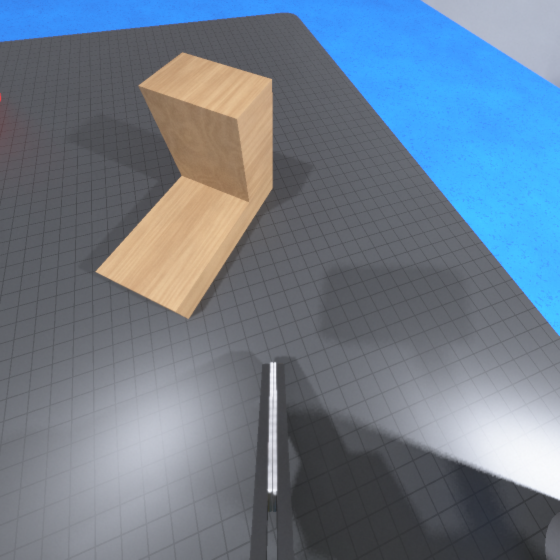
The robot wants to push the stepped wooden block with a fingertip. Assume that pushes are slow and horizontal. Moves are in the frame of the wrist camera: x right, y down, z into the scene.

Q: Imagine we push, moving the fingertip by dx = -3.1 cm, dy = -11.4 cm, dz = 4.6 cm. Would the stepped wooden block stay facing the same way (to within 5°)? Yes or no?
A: No

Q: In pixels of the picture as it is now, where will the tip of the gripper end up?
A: (229, 174)

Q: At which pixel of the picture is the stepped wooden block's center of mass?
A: (208, 185)
